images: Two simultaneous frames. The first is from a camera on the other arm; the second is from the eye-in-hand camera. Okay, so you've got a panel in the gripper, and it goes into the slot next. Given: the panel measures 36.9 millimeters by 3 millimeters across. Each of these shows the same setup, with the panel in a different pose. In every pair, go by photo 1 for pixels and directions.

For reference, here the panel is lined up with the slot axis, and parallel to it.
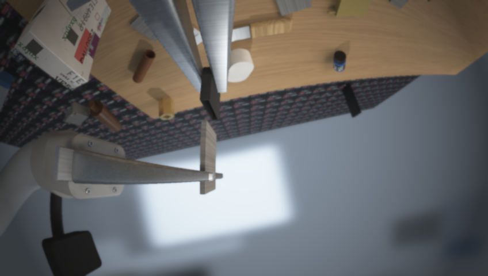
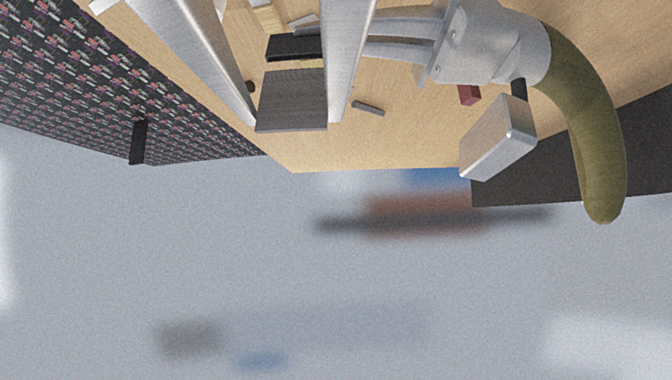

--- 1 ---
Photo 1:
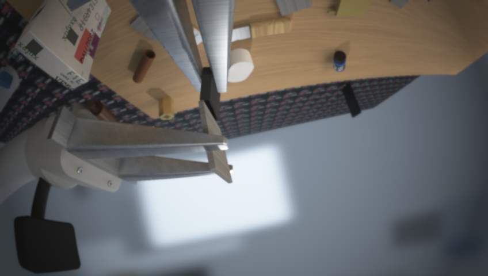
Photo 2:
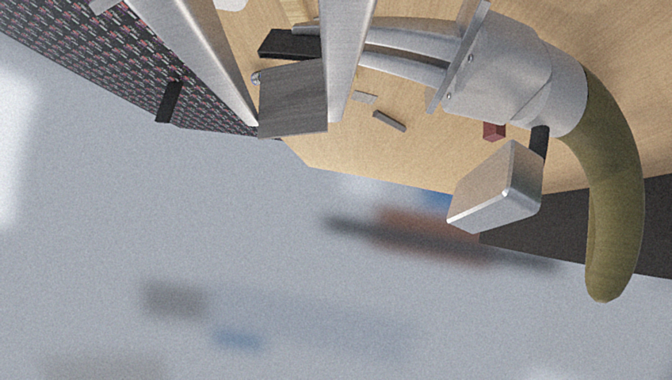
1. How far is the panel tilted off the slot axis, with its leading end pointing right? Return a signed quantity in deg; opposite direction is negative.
-11
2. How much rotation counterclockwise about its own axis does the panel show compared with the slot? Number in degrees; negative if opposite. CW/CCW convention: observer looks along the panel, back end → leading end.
7
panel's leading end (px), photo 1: (210, 116)
